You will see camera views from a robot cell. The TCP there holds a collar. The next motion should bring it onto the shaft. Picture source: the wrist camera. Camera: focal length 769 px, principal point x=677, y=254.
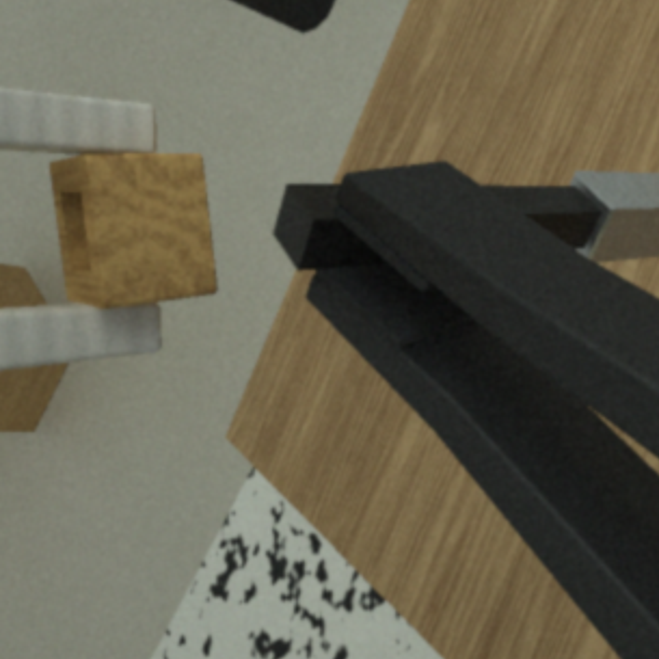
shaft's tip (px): x=292, y=227
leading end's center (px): x=186, y=224
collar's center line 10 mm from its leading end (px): x=93, y=231
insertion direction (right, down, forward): [0.62, -0.06, 0.78]
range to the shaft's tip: 12.1 cm
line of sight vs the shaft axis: 65 degrees
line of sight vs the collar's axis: 73 degrees
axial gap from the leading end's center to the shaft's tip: 12.0 mm
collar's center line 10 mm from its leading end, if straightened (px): x=93, y=227
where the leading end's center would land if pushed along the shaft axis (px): x=280, y=221

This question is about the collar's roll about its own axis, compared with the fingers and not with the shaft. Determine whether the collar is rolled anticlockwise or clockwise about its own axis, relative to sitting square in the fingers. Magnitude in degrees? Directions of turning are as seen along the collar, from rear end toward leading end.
0 degrees

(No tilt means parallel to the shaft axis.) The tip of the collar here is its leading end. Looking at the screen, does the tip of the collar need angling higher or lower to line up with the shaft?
Lower

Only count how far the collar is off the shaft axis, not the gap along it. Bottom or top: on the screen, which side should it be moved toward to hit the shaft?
bottom

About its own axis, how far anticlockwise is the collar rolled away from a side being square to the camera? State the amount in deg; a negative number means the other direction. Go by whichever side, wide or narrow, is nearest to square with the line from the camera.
-1

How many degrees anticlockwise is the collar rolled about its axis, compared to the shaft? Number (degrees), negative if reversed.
36

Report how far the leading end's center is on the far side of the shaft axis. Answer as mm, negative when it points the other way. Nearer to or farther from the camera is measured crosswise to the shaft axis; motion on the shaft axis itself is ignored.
3.5

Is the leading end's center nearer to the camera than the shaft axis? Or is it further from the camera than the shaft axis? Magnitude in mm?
3.5 mm further

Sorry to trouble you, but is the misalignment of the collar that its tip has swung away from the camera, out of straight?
No

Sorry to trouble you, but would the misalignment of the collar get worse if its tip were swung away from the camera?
No
